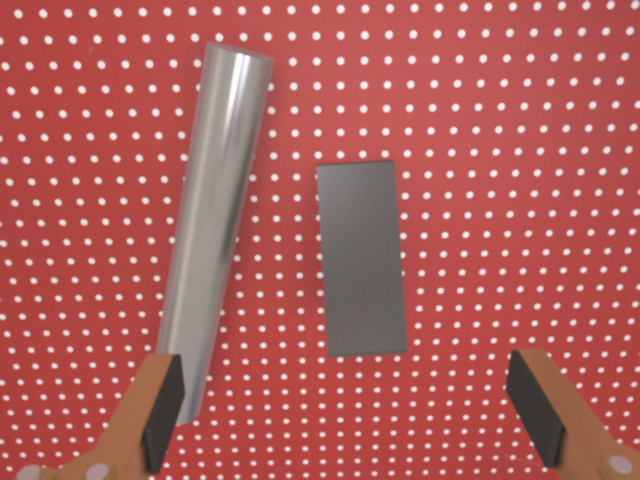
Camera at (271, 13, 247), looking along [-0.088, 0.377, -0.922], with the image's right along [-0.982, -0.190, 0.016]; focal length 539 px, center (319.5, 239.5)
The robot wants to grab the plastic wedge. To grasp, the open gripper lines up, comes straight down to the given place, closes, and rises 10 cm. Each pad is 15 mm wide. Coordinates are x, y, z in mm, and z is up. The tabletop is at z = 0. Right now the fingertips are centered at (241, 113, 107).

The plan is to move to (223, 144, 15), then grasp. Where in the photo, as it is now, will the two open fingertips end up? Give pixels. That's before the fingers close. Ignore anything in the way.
(254, 317) and (459, 315)

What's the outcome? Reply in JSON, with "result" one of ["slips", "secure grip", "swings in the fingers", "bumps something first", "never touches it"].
{"result": "secure grip"}
